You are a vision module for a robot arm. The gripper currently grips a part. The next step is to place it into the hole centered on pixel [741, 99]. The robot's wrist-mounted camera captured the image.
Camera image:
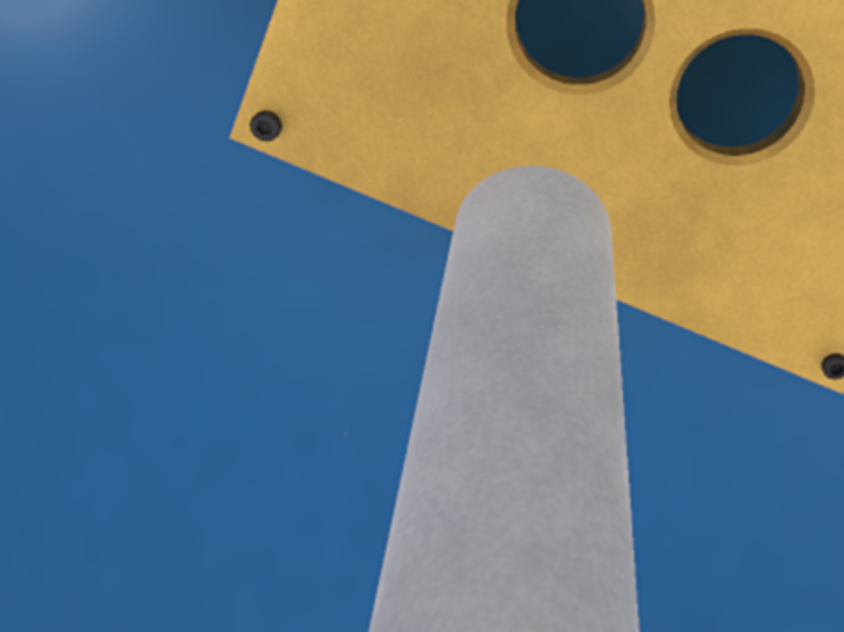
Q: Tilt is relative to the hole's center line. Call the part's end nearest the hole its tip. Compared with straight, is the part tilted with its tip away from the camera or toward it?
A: It's tilted with its tip toward the camera.

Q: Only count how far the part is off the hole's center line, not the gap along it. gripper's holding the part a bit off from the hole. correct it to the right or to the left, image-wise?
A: to the right

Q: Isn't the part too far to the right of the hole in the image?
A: No

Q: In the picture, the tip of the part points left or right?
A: right

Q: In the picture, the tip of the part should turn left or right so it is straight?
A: left
